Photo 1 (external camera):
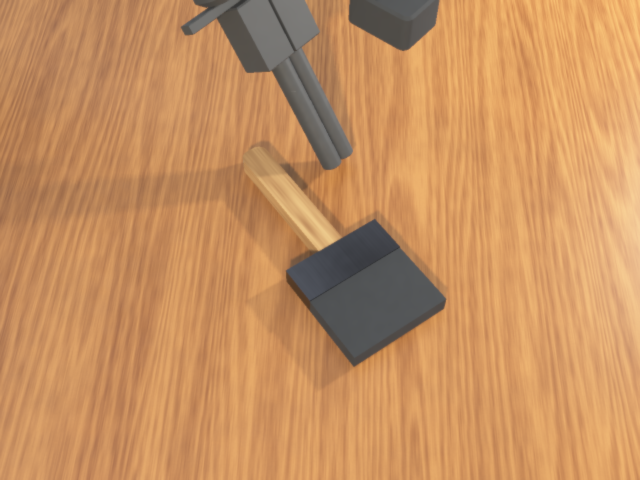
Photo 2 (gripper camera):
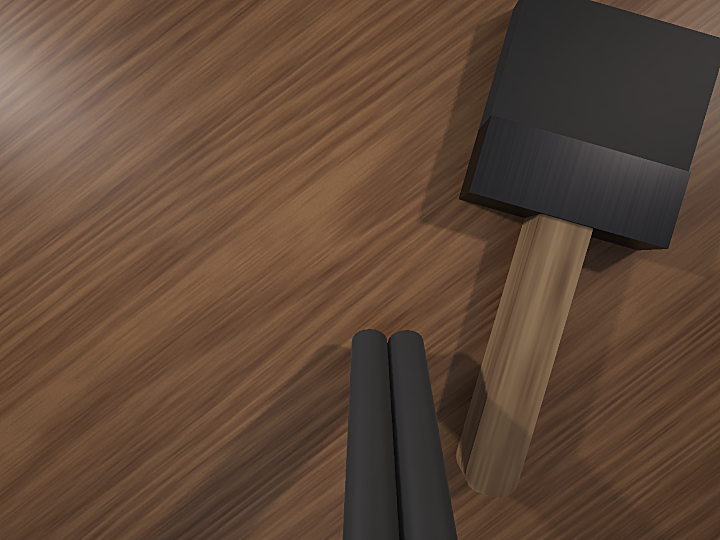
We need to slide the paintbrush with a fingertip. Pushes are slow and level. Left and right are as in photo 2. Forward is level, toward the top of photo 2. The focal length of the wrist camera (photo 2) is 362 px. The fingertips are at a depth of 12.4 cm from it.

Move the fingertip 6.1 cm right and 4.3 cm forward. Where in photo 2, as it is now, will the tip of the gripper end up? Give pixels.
(565, 218)

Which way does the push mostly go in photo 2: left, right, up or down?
right

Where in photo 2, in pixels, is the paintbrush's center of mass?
(565, 197)

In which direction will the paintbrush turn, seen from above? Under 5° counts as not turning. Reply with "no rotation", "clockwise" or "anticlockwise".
anticlockwise
